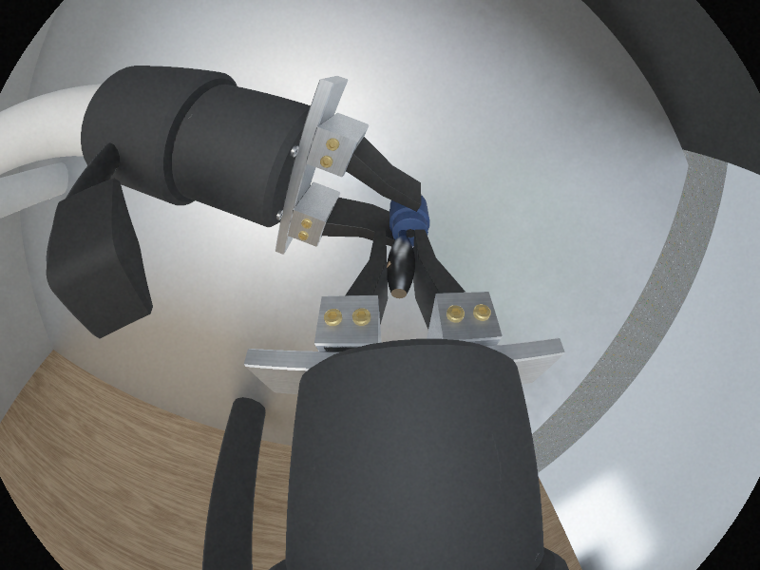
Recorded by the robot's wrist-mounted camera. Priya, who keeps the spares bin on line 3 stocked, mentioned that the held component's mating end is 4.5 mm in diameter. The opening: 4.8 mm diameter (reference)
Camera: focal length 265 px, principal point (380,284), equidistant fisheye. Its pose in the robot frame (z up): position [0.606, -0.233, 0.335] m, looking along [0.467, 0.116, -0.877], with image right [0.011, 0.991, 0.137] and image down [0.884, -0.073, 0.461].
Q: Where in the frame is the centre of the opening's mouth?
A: (410,233)
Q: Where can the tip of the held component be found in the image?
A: (403,233)
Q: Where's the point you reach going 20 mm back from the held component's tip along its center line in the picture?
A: (401,264)
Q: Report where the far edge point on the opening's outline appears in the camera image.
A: (410,237)
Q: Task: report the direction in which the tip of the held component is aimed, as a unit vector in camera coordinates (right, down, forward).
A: [0.11, -0.76, 0.65]
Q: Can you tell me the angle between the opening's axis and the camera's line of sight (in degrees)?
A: 38.1°
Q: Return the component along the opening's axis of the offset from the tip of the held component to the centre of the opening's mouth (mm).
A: 0 mm
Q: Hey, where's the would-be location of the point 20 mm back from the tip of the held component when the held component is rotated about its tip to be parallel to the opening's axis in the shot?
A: (404,264)
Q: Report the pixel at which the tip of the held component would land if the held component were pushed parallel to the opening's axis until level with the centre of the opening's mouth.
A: (403,233)
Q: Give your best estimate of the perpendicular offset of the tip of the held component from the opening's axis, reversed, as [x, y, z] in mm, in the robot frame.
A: [0.2, 3.2, 0.6]
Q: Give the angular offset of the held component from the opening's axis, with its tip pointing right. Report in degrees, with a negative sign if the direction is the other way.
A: 3.5
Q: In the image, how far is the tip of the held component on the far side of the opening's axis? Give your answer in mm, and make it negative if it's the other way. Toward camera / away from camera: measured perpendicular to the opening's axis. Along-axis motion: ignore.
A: 0
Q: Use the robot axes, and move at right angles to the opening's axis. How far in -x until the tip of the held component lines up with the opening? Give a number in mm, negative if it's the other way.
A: 0
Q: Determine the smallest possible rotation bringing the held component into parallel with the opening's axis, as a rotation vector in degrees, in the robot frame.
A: [-3, 0, 1]
